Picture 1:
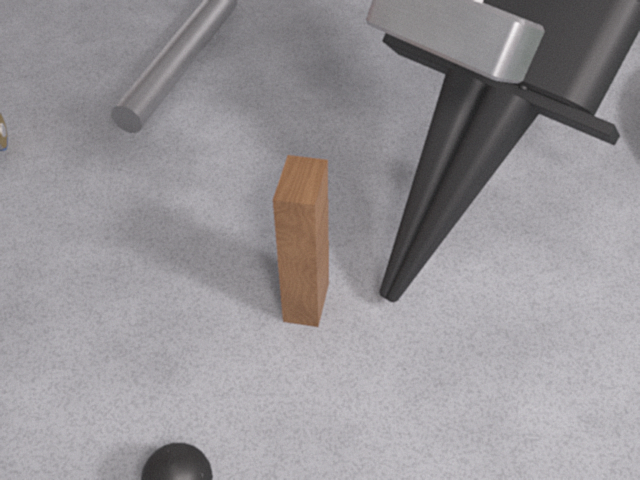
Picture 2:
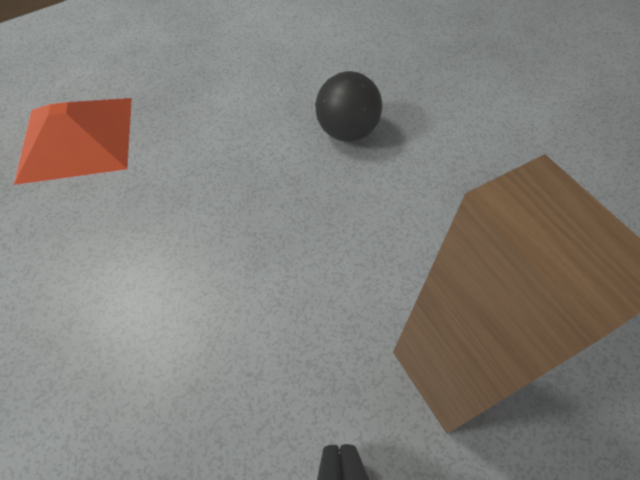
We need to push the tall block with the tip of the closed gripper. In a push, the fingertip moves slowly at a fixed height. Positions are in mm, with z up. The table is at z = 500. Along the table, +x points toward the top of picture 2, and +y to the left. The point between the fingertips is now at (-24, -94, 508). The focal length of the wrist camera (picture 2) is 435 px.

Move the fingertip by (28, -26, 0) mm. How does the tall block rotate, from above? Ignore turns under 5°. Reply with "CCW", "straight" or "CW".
CW

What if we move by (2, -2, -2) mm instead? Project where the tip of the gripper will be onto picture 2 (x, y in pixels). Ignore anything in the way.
(347, 445)

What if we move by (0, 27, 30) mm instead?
(229, 438)

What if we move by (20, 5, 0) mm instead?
(323, 382)

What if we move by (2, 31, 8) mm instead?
(230, 440)

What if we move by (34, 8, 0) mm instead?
(312, 341)
